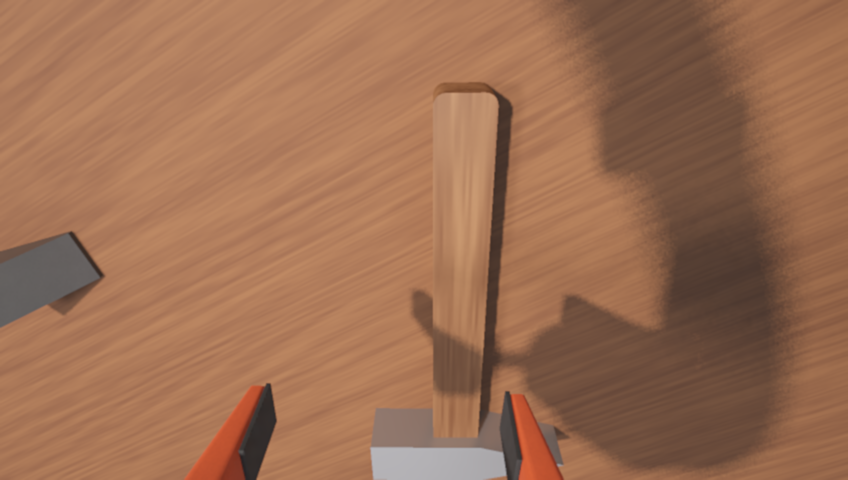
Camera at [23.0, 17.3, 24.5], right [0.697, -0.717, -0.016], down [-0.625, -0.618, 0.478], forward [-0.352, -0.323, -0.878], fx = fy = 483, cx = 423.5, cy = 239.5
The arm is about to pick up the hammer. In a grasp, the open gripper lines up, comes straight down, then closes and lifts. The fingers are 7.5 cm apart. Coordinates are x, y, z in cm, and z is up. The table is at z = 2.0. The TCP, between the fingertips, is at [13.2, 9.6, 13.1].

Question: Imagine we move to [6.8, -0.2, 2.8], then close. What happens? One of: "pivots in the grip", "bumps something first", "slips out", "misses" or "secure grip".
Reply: secure grip

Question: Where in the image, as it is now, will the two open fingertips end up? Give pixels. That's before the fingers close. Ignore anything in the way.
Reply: [390, 405] and [509, 409]
